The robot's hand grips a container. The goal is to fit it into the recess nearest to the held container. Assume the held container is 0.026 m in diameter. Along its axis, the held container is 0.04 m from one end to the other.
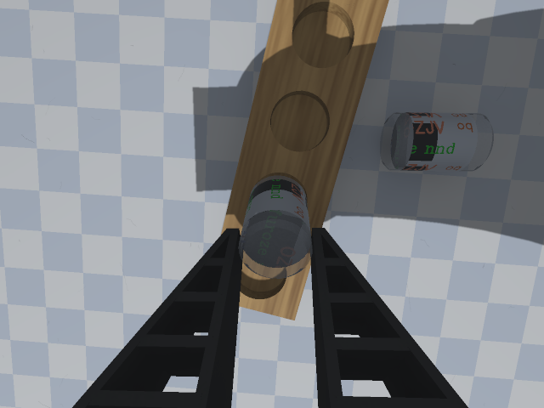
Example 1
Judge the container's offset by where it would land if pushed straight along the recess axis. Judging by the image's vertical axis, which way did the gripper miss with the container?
Up
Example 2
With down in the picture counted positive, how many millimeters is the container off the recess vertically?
-1.3 mm
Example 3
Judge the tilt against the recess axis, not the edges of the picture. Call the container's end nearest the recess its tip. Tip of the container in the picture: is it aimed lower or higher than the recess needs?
higher
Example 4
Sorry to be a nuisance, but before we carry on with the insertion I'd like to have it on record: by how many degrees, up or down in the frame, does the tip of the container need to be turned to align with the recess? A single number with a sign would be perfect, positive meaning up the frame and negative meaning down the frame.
-19.8°
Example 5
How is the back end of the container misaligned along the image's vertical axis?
Tilted down
